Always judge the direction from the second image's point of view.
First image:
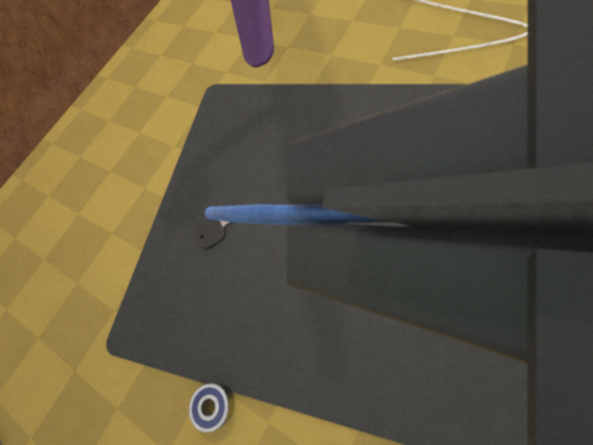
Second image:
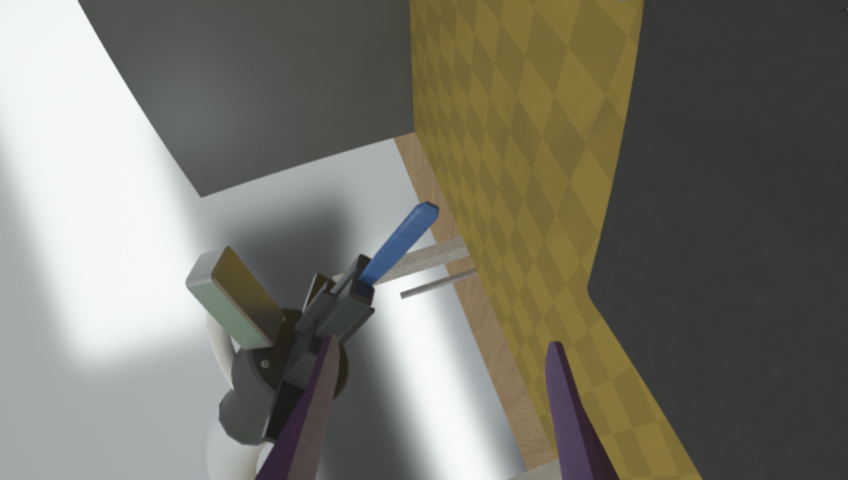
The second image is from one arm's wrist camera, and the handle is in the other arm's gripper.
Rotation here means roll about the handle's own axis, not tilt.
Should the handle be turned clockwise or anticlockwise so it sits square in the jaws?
clockwise
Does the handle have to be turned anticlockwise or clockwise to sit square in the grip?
clockwise
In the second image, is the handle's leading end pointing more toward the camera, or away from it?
toward
